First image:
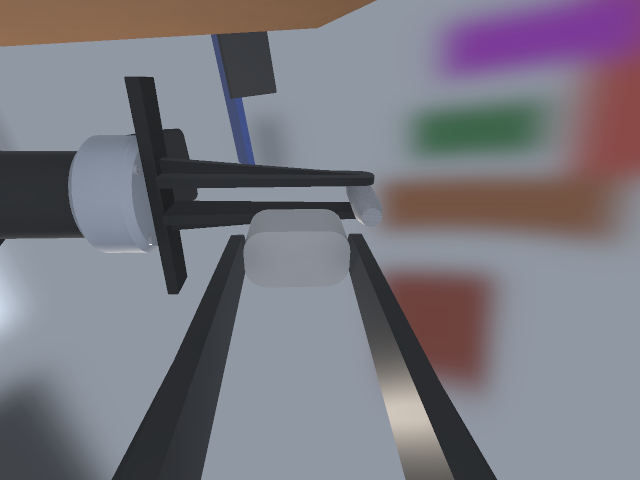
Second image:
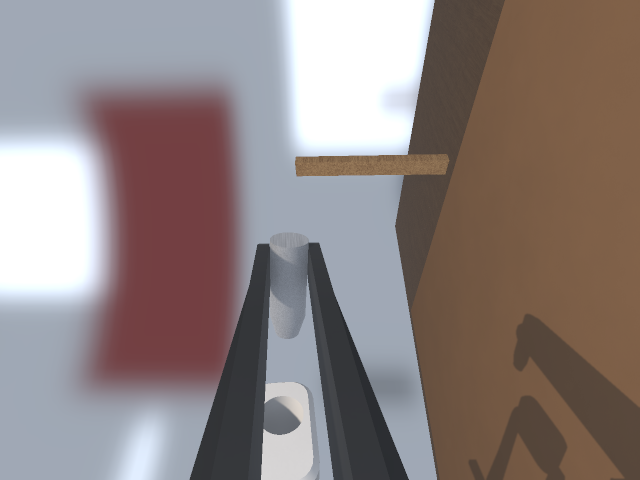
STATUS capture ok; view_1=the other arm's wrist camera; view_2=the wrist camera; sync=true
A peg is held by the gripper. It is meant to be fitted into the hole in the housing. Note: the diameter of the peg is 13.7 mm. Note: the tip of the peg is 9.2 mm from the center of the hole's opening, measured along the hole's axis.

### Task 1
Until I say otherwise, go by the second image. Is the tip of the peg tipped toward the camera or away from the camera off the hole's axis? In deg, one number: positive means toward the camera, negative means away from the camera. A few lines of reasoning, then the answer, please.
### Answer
Tip at [287, 331]
30 mm back along its center line: [288, 263]
If it were straight, that would be at [285, 264]
The difference has a component of 0.6 px away from the camera
At about 1.3 px/mm, that's 0.6 / 1.3 = 0.5 mm
Its tail end leans asin(0.5 / 30) = 1° that way, so its tip points toward the camera
Final answer: 1

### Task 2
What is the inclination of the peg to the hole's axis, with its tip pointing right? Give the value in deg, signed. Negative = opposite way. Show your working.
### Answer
Tip at [287, 331]
30 mm back along its center line: [288, 263]
If it were straight, that would be at [285, 264]
The difference has a component of 3.0 px right
At about 2.78 px/mm, that's 3.0 / 2.78 = 1.1 mm
Its tail end leans asin(1.1 / 30) = 2° that way, so its tip points left
Final answer: -2

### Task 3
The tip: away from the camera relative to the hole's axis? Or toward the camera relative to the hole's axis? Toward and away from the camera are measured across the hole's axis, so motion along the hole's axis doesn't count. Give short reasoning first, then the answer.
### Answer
The second image: tip at [287, 331], hole at [281, 414]
The first image: tip at [371, 217], hole at [306, 232]
Let g be the gap along the axis, d the offset away from the second image's camera, and s the offset to the right in the second image
s ≈ 3.0 mm
In the second image it looks 29.1 mm out along the axis: 0.63 g + 0.77 d - 0.01 s = 29.1
In the first image it looks 30.3 mm across the axis (right is positive): 0.99 d + 0.1 s = 30.3
Solving: g = 9.2 mm, d = 30.3 mm
Final answer: away
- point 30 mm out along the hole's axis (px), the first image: [303, 207]
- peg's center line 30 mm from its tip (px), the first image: [360, 194]
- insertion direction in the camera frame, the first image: [0.08, 0.43, -0.90]
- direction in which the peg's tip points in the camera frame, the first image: [0.06, 0.46, -0.88]
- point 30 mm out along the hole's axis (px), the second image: [278, 341]
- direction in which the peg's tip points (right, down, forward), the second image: [-0.05, 0.92, 0.39]
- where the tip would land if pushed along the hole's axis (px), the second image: [287, 349]
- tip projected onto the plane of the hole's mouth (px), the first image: [376, 225]
